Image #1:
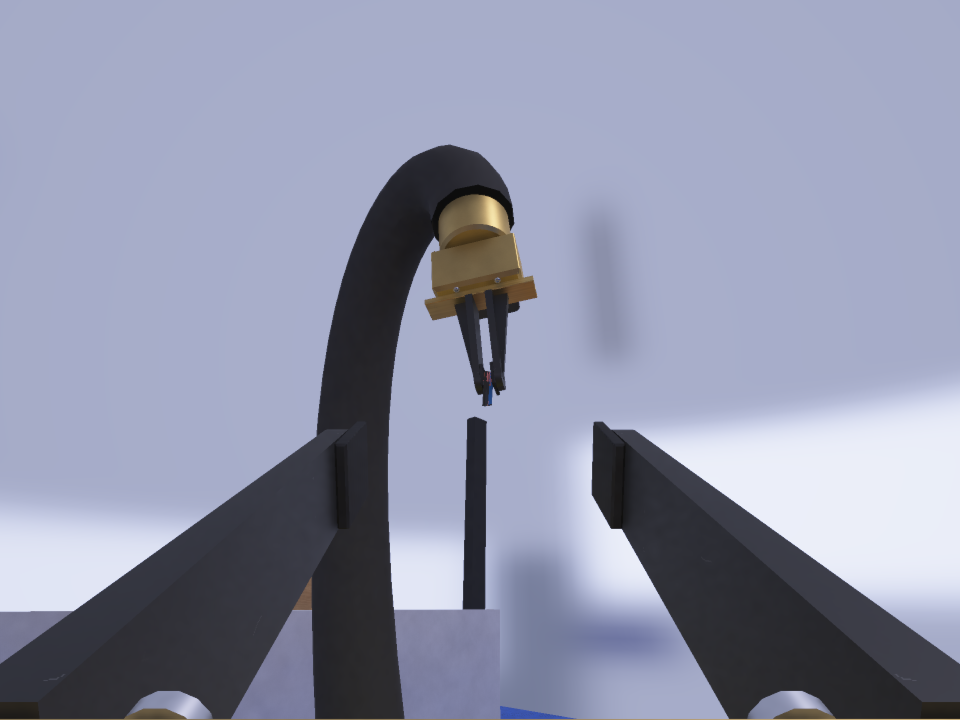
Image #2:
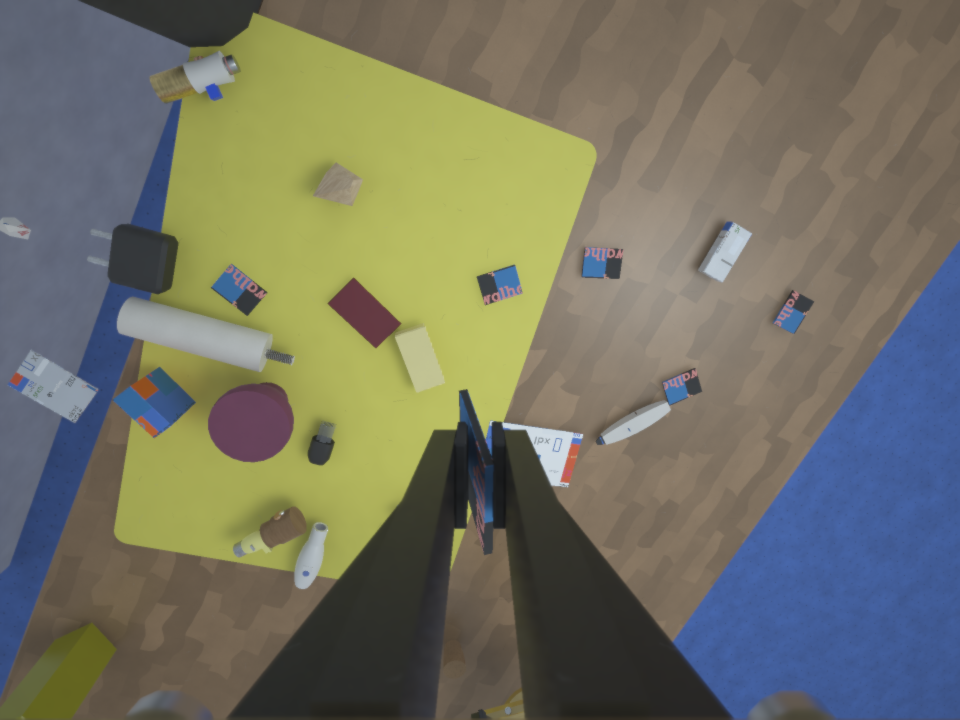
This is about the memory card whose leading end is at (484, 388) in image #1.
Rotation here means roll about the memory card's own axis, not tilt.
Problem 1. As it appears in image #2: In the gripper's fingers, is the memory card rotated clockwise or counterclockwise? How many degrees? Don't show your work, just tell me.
counterclockwise, 14.5°
